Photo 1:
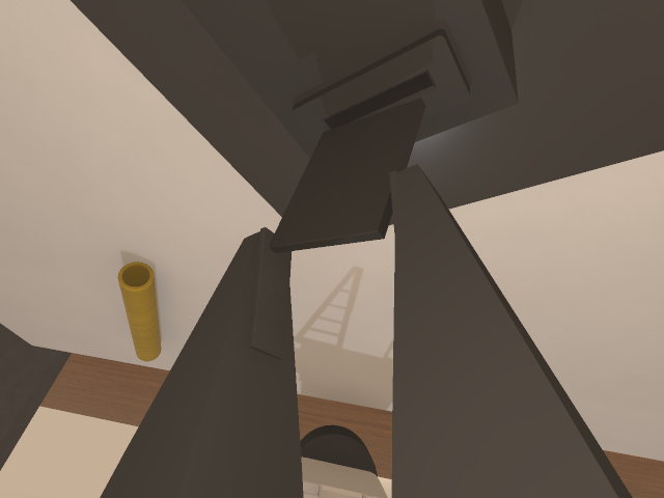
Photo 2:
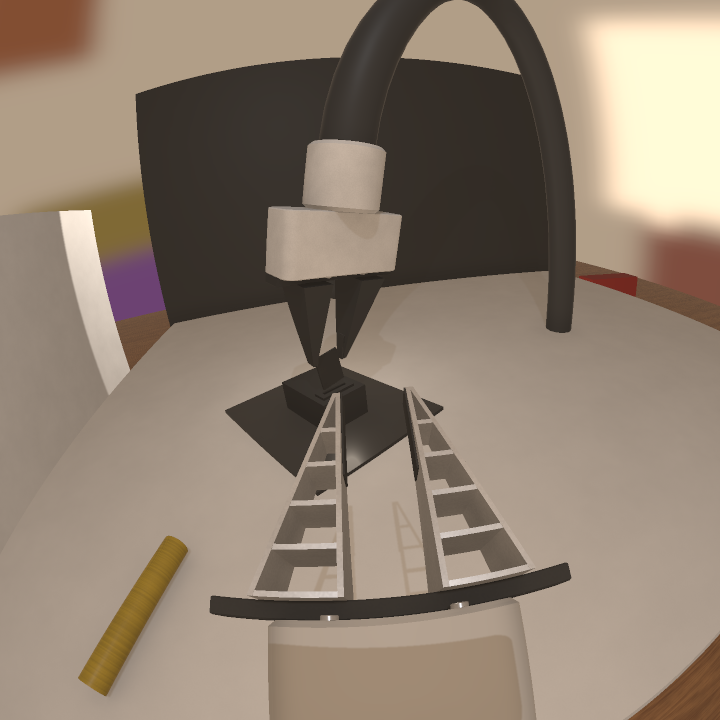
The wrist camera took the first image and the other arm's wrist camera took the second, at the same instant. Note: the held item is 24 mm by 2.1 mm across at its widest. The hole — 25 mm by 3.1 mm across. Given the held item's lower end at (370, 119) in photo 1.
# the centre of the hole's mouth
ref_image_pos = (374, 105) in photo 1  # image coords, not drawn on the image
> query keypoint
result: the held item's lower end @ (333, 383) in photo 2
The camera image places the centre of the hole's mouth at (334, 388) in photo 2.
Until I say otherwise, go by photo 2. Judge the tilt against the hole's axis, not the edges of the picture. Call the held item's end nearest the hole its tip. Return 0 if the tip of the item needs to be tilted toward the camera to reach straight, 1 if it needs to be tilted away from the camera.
0
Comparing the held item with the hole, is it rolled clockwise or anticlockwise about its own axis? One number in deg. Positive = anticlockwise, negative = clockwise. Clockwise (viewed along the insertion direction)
0.0
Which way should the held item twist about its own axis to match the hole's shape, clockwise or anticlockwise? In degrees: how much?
0.0 deg
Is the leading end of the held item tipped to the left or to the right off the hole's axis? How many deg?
right, 6.5 deg
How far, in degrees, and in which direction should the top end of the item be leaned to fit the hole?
6.5° to the right
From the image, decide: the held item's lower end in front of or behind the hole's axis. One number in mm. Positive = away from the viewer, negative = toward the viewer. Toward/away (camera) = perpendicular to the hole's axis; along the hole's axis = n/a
0
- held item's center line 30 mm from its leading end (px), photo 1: (324, 234)
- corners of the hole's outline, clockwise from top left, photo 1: (323, 121), (426, 73), (432, 87), (331, 132)
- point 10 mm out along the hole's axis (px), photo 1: (367, 134)
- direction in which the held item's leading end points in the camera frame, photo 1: [0.31, -0.81, 0.50]
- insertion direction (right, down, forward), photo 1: [0.20, -0.79, 0.58]
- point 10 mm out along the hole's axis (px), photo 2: (333, 378)
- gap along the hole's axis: 5 mm
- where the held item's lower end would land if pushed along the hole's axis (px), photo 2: (334, 388)
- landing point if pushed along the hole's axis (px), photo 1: (374, 105)
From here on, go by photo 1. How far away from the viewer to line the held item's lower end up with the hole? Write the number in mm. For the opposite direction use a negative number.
0
